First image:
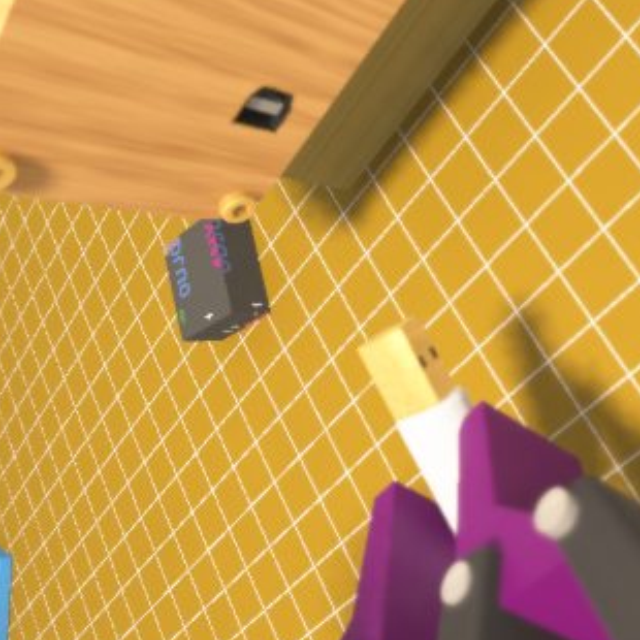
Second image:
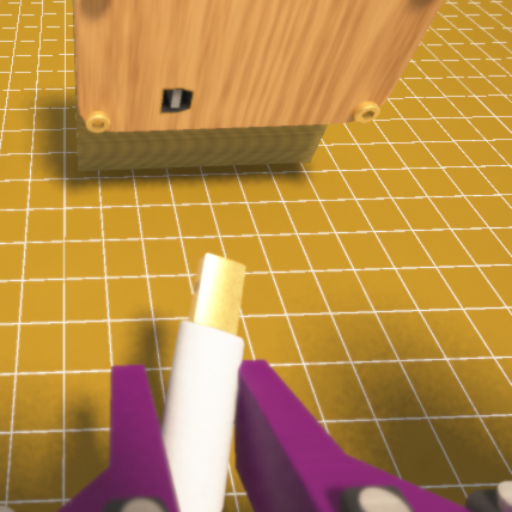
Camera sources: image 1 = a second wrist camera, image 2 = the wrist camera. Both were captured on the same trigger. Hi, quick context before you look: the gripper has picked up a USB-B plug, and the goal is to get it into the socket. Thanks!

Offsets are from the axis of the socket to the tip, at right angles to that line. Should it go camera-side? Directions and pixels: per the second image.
No.
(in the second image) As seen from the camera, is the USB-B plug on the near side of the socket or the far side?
near
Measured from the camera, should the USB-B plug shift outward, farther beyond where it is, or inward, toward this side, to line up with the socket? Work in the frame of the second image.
Outward
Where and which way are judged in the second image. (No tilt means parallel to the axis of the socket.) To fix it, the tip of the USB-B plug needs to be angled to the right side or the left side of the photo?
It needs to be angled to the left side.
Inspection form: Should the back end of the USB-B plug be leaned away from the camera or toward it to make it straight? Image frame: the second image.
The back end should be leaned 16° toward the camera.
